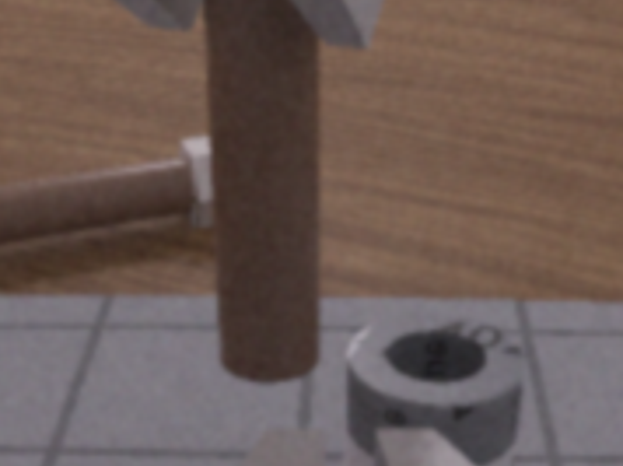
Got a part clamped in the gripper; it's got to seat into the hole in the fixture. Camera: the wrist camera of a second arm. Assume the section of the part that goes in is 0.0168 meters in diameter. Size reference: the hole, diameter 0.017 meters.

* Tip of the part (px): (270, 356)
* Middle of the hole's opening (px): (436, 355)
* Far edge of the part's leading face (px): (273, 330)
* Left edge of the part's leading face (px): (219, 355)
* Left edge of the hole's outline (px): (385, 354)
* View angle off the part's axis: 59 deg
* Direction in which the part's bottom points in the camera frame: [0.01, 0.84, 0.55]
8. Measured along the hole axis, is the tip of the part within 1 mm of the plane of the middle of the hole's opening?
Yes
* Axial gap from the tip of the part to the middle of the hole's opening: 0.2 mm
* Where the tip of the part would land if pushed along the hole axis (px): (270, 356)
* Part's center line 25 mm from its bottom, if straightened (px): (266, 218)
